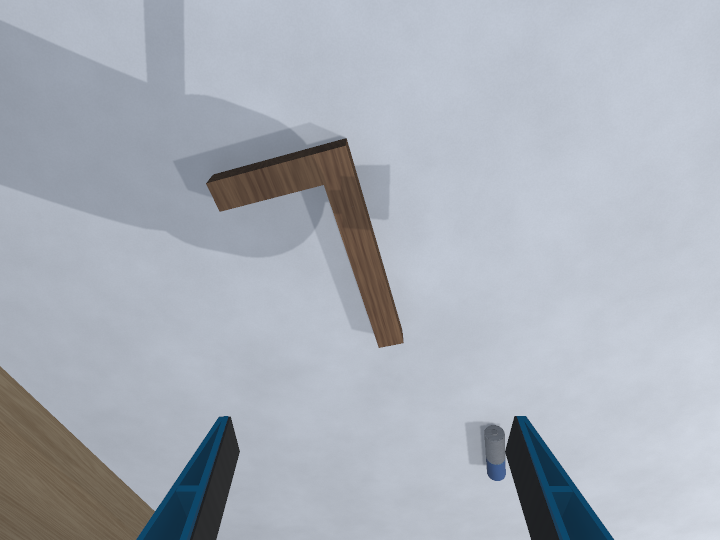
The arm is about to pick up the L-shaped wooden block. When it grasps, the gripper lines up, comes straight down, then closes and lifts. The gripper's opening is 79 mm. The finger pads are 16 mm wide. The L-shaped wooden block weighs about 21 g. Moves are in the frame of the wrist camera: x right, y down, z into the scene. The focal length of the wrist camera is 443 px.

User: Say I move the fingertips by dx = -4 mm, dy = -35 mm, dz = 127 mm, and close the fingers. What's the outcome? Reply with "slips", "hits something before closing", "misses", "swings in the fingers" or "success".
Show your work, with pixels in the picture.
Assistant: Open fingertips: [289, 292] and [427, 292]
Their height above the table: 8 mm
Way in: clear.
The fingers overlap it by 5 mm from their tips.
Width at the pads: 17 mm
Once gripped, the pads press on it head-on.
Weight: about 21 g
Center of mass: [336, 234], 43 mm horizontally from the middle of where it's gripped
The pads can hold that.
Answer: success

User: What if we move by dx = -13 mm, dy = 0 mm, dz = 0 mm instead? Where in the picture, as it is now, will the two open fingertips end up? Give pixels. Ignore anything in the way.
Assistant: [192, 434] and [465, 434]
